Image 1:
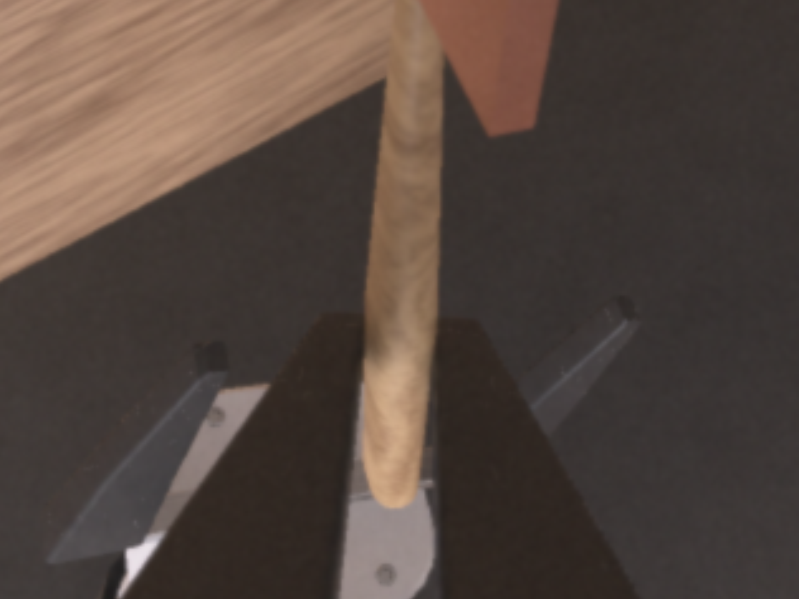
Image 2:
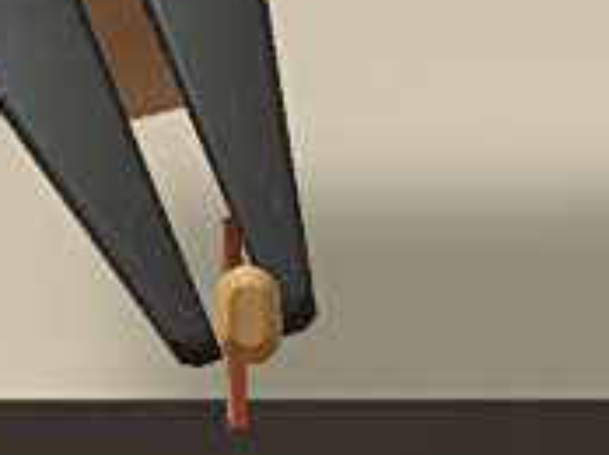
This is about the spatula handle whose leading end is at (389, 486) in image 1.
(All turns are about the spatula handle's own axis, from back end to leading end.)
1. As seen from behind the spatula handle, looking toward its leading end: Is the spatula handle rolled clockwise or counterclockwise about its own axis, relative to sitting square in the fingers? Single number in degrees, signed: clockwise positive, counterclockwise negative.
-19
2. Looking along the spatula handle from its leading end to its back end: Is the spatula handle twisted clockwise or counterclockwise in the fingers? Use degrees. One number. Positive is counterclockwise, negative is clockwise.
-19
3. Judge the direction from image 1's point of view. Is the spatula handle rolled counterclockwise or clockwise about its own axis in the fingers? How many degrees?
Counterclockwise, 19°
